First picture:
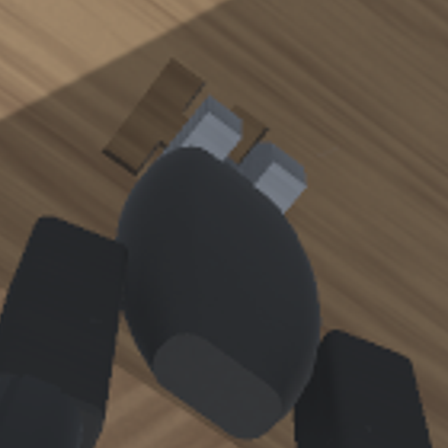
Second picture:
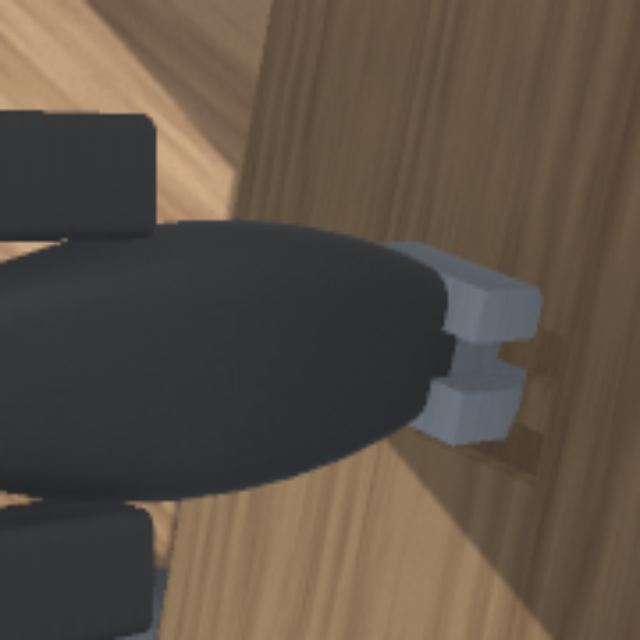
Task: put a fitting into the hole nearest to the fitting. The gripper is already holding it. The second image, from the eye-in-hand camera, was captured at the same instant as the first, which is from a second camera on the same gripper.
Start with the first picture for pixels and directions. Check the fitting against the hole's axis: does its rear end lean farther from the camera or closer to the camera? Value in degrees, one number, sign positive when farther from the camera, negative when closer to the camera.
0.0
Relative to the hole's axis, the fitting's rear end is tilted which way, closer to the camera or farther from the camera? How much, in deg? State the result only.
0.0°
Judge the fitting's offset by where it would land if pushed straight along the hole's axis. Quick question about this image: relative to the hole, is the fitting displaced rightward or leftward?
It's displaced rightward.
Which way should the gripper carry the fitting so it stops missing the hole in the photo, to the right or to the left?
It should carry it to the left.
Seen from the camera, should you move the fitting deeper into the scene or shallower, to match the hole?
Shallower
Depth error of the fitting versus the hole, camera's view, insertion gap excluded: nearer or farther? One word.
farther
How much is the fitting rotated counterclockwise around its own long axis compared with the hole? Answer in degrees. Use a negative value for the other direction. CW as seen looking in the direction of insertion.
-1.4
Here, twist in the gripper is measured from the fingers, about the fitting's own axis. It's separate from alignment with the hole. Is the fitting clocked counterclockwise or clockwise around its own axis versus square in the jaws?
Clockwise
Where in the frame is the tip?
(219, 167)
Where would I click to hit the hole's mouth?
(185, 140)
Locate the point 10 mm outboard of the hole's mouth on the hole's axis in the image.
(183, 164)
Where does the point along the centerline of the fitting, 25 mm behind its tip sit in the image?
(218, 235)
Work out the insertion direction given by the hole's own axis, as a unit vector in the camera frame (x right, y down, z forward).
[0.00, -0.38, 0.92]
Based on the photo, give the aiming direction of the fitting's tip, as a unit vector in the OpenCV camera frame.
[0.00, -0.38, 0.92]
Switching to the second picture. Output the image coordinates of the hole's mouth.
(487, 386)
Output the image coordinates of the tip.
(487, 335)
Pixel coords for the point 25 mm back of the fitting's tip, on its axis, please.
(306, 350)
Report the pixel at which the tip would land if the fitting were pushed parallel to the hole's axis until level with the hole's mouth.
(496, 335)
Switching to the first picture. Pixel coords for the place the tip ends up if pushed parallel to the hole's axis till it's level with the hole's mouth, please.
(219, 163)
